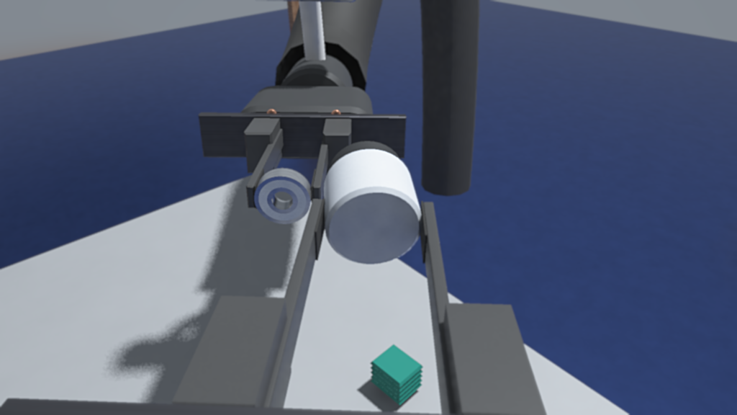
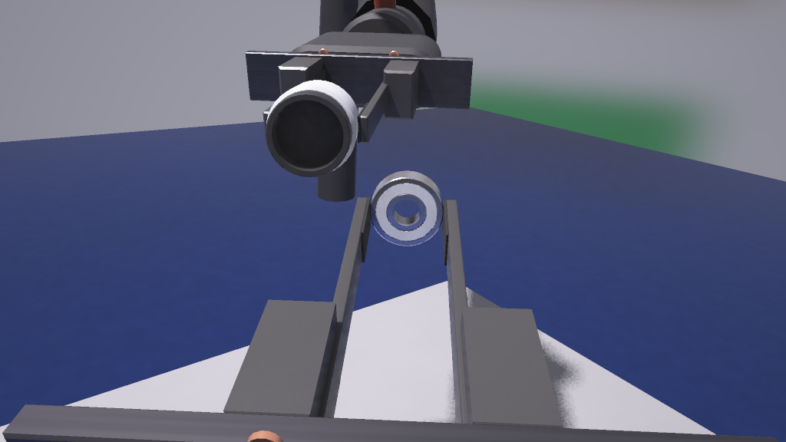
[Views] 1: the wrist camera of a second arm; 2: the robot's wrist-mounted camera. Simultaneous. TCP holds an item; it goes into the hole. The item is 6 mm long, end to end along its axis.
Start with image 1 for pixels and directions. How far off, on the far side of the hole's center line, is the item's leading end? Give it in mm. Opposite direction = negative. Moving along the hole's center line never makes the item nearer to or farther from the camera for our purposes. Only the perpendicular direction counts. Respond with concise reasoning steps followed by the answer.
Image 1: leading end at (282, 200), hole at (365, 174)
Image 2: leading end at (407, 204), hole at (307, 136)
Let g be the gap along the axis, d the offset away from image 1's camera, and s the offset to the right in image 1
s ≈ -29.7 mm
In image 1 it looks -5.0 mm out along the axis: 0.53 g - 0.84 d - 0.14 s = -5.0
In image 2 it looks -2.3 mm out along the axis: 0.22 g + 0.75 d + 0.62 s = -2.3
Solving: g = 11.4 mm, d = 18.1 mm
Final answer: 18.1
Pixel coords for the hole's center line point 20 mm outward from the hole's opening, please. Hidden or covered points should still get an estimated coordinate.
(361, 146)
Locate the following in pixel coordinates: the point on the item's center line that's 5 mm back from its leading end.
(284, 194)
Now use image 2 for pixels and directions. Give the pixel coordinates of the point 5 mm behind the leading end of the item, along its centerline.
(406, 211)
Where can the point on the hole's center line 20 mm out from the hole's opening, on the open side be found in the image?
(297, 149)
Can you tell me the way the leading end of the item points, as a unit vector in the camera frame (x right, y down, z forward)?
[0.05, -0.38, 0.93]
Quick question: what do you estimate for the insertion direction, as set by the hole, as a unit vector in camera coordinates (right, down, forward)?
[-0.02, -0.32, 0.95]
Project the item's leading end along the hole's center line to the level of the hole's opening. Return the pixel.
(405, 193)
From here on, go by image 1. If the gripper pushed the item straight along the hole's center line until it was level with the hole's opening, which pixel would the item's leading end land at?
(280, 219)
